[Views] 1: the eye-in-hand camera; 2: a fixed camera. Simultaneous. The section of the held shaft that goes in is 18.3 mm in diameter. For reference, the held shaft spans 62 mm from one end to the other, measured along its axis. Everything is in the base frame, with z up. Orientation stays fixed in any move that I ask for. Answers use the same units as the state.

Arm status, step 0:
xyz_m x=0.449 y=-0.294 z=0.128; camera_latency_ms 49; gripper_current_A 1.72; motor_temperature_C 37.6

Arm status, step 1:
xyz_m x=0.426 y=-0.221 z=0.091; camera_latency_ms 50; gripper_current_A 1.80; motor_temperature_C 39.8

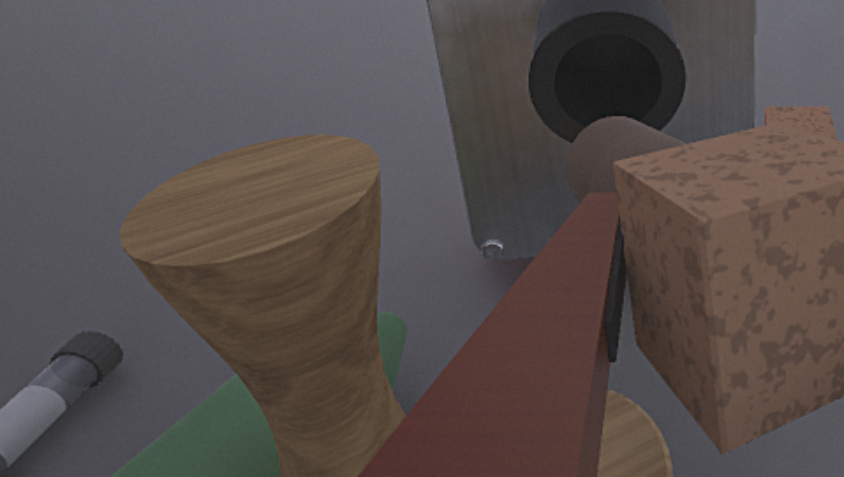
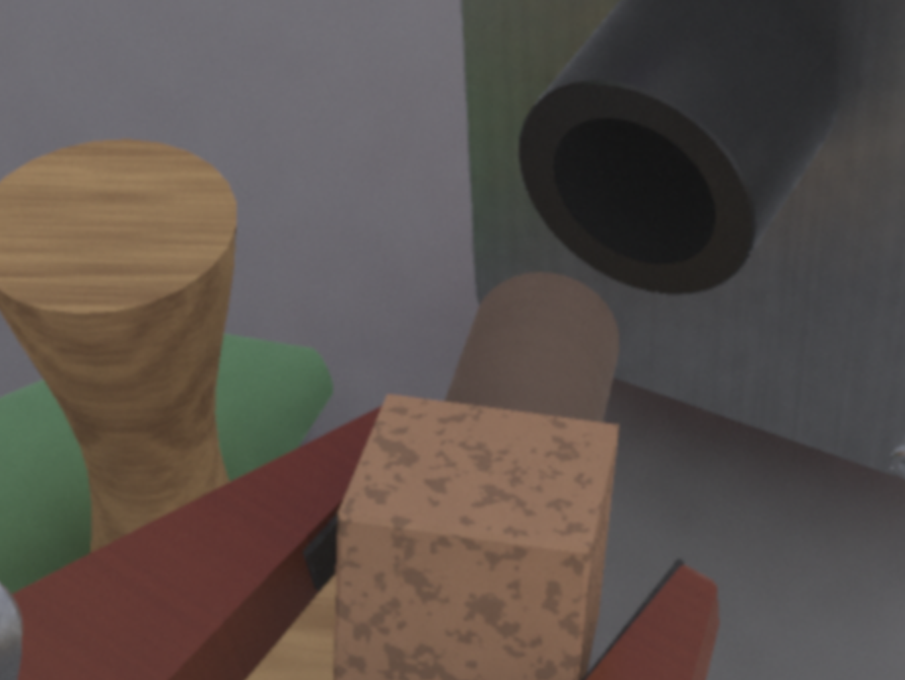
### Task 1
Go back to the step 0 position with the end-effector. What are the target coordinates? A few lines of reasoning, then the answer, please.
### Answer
Now at x=0.426 y=-0.221 z=0.091
Move by x=0.023 y=-0.073 z=0.037
x: 0.426 + 0.023 = 0.449
y: -0.221 - 0.073 = -0.294
z: 0.091 + 0.037 = 0.128
=> x=0.449 y=-0.294 z=0.128
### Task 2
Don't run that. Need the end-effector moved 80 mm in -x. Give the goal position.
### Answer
x=0.346 y=-0.221 z=0.091
